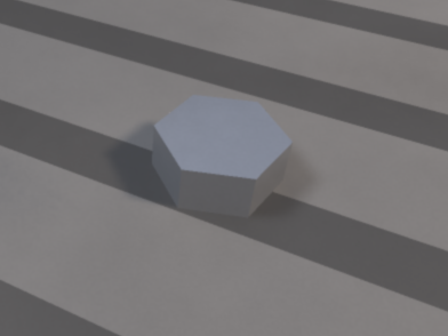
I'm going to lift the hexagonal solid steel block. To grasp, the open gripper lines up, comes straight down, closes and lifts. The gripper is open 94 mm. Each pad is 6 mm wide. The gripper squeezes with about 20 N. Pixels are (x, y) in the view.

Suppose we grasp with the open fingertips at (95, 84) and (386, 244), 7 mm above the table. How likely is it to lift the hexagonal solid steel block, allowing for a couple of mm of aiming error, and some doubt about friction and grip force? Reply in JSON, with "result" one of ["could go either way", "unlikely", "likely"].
{"result": "likely"}
